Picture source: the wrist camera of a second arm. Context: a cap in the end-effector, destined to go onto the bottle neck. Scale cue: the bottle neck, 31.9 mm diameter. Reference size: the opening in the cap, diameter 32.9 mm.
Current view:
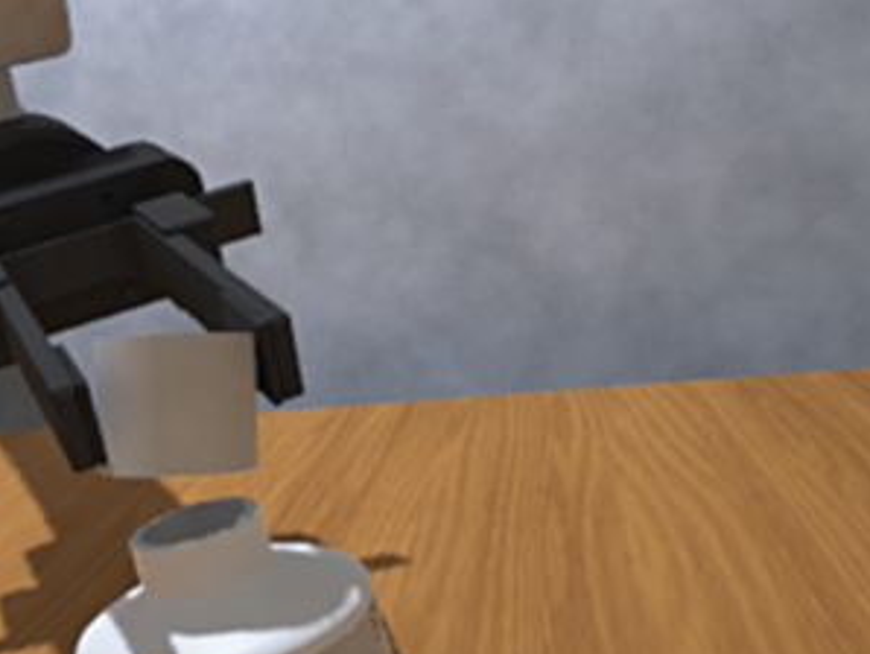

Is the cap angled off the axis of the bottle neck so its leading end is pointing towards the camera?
yes
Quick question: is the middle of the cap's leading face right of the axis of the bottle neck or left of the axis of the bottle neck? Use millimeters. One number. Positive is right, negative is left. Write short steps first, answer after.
Leading end at (179, 470), bottle neck at (193, 521)
Gap along the axis ≈ 13.1 mm
Pushed straight on, it lands at (195, 522)
Its miss has a component of 1.0 px right
Scale that way ≈ 4.26 px/mm
Offset = 1.0 / 4.26 = 0.2 mm
Answer: 0.2
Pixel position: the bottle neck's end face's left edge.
(131, 540)
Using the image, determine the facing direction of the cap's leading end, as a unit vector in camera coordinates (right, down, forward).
[0.04, 1.00, -0.02]
